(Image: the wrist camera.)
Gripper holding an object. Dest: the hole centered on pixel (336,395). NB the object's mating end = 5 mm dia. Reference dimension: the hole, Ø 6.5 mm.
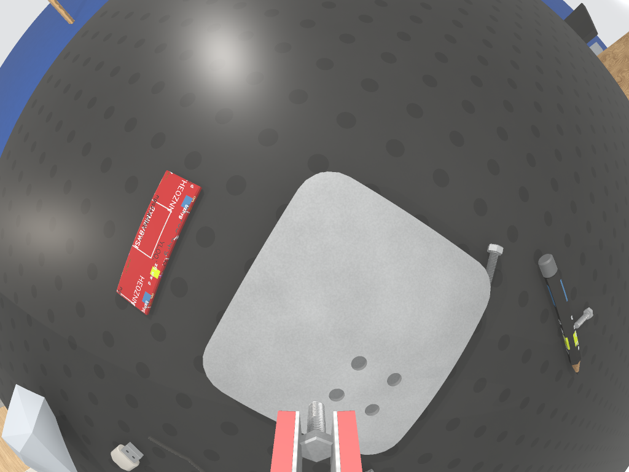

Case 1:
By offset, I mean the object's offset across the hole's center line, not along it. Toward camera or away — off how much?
11.9 mm toward the camera.
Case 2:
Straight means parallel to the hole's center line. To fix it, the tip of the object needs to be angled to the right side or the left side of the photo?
It needs to be angled to the left side.
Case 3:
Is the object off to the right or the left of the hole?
It's off to the left.
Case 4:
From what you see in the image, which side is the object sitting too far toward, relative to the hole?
The left
